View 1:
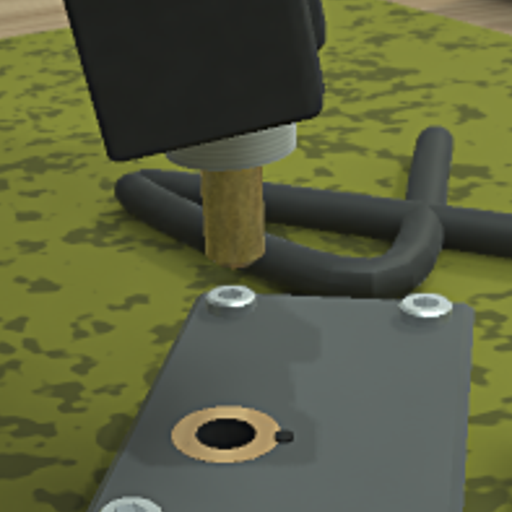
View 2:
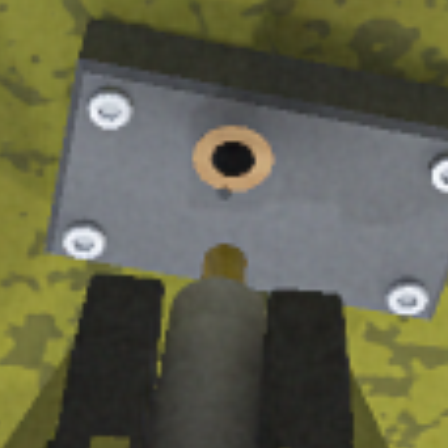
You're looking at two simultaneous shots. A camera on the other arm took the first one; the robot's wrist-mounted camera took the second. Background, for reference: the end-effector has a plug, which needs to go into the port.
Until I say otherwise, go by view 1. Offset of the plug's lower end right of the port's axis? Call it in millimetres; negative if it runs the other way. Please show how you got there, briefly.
Leading end at (235, 259), port at (225, 433)
Gap along the axis ≈ 19.1 mm
Pushed straight in, it lands at (240, 433)
Its miss has a component of 14.6 px right
Scale that way ≈ 9.91 px/mm
Offset = 14.6 / 9.91 = 1.5 mm
Answer: +1.5
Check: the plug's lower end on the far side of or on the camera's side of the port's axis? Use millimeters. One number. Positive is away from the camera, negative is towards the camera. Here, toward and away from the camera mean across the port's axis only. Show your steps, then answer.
View 1: leading end at (235, 259), port at (225, 433)
View 2: leading end at (225, 257), port at (232, 159)
Let g be the gap along the axis, d the offset away from view 1's camera, and s the offset to the right in view 1
s ≈ 1.5 mm
In view 1 it looks 16.3 mm out along the axis: 0.86 g + 0.51 d = 16.3
In view 2 it looks 0.0 mm across the axis (right is positive): 1.0 d + 0.06 s = 0.0
Solving: g = 19.0 mm, d = -0.1 mm
Answer: -0.1
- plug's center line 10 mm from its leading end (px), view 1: (230, 157)
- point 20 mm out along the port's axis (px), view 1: (219, 251)
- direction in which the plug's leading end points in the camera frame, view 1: [0.11, 0.85, 0.51]
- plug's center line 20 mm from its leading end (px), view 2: (211, 369)
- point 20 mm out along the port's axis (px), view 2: (226, 252)
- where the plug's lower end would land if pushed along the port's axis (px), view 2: (232, 167)
